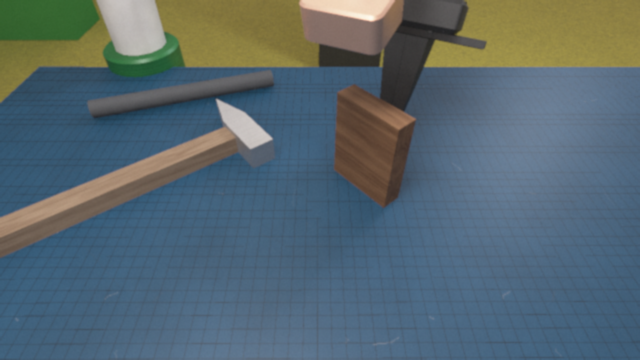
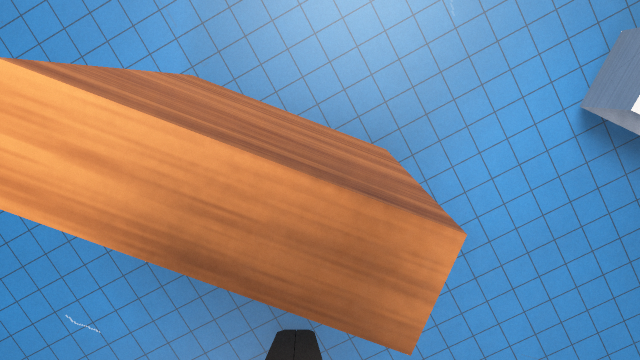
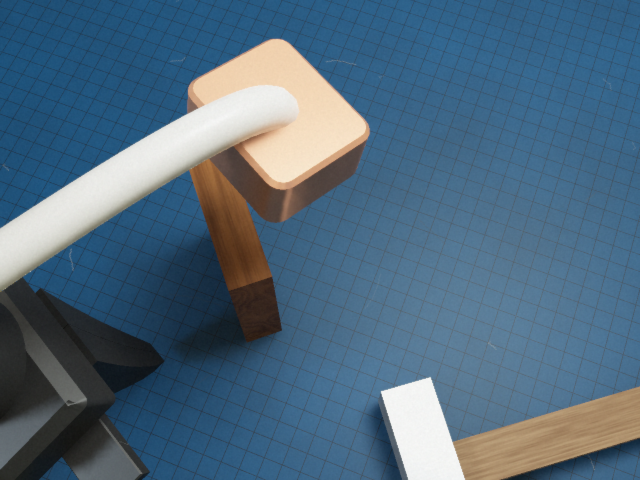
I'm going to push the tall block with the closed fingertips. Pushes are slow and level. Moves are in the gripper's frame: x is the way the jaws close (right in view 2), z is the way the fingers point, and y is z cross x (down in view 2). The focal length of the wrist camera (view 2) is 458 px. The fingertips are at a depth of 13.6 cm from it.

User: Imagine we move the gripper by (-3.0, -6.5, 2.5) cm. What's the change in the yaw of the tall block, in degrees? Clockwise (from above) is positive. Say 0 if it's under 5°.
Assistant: 23

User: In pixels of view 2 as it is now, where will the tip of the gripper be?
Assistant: (179, 98)

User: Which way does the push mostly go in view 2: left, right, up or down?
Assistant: up
